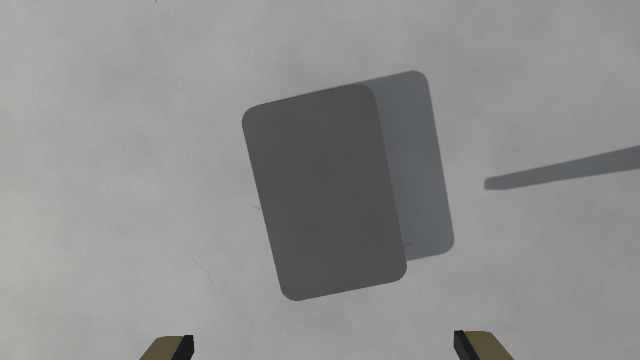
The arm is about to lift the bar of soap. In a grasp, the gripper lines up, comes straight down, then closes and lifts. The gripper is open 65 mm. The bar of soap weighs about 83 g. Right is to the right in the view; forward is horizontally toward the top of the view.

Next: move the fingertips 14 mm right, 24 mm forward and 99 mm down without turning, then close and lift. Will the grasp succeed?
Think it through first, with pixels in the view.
Open fingertips: [278, 177] and [428, 175]
Their height above the table: 6 mm
Way in: a finger hits the bar of soap at [274, 181].
Answer: No.

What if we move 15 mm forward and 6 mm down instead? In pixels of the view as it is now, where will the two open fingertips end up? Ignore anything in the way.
[197, 275] and [449, 271]

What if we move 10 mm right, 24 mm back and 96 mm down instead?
[271, 285] and [417, 283]
